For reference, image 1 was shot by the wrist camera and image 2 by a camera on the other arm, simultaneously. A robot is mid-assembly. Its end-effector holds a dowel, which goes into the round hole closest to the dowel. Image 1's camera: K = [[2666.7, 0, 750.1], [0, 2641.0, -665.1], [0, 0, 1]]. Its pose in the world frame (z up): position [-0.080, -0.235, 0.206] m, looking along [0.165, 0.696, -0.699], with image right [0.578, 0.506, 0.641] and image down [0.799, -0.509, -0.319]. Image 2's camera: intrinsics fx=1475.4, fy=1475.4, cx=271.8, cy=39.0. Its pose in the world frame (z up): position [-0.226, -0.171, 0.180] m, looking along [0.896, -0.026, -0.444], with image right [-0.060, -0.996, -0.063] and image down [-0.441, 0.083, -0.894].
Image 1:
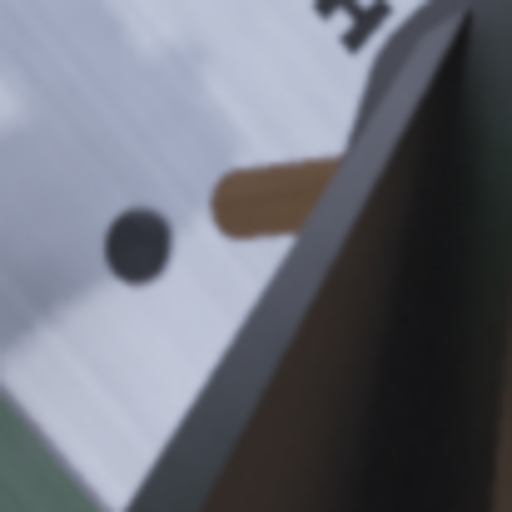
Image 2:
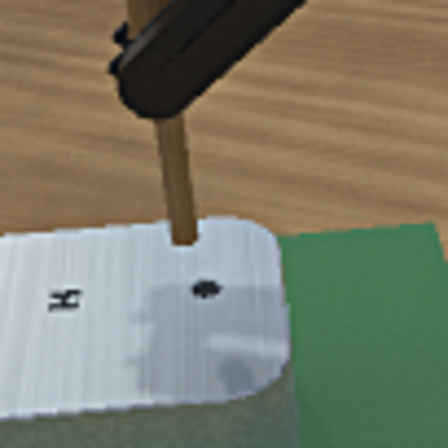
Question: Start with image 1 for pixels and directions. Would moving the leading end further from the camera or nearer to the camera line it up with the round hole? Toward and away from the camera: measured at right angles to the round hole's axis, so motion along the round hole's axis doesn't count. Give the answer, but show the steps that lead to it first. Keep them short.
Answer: Image 1: leading end at [240, 204], round hole at [140, 245]
Image 2: leading end at [185, 239], round hole at [206, 287]
Let g be the gap along the axis, d the offset away from image 1's camera, and s the offset downward in image 1
s ≈ -1.5 mm
In image 1 it looks 6.5 mm out along the axis: 0.47 g + 0.88 d + 0.01 s = 6.5
In image 2 it looks 8.1 mm out along the axis: 0.81 g + 0.37 d + 0.45 s = 8.1
Solving: g = 9.9 mm, d = 2.1 mm
=> nearer
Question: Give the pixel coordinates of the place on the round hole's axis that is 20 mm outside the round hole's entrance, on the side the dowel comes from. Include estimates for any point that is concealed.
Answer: [295, 220]
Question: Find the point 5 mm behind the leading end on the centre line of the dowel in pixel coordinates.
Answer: [283, 199]
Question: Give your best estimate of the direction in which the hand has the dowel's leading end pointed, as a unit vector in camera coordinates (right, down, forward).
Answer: [-0.68, 0.29, 0.67]
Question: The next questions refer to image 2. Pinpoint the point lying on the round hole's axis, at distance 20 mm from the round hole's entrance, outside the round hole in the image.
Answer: [195, 185]
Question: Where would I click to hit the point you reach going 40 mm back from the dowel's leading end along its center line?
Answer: [154, 13]
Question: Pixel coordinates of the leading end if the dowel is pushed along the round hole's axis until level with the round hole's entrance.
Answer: [190, 289]
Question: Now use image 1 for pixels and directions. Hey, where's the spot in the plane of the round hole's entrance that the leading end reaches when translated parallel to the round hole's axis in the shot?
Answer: [166, 217]
